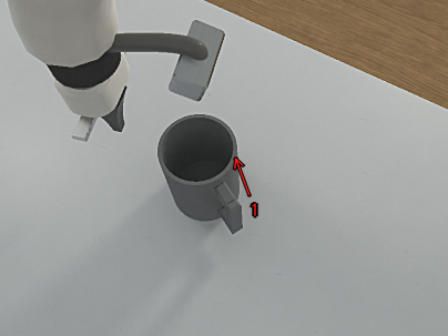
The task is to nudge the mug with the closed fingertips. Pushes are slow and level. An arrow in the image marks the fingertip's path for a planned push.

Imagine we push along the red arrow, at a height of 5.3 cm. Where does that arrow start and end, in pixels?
From [249, 195] to [235, 158]

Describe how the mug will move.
It slides, and turns counterclockwise by about 35° (seen from above).
